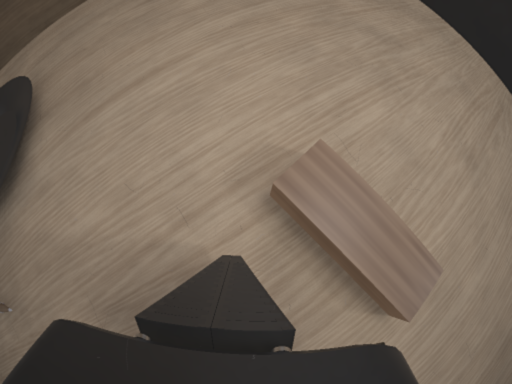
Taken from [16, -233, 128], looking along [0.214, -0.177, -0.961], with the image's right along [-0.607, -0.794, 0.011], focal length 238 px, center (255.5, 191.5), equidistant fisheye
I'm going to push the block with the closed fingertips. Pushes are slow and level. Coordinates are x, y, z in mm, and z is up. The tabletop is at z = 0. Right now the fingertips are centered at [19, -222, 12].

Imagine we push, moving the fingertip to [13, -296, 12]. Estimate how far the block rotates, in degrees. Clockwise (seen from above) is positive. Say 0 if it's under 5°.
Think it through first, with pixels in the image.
The push goes from [232, 268] to [349, 187].
In the image, it goes mostly right.
The center of mass is at [362, 235].
The push's line passes above the center of mass.
Pushing right, above the center of mass, turns it clockwise.
Answer: 35
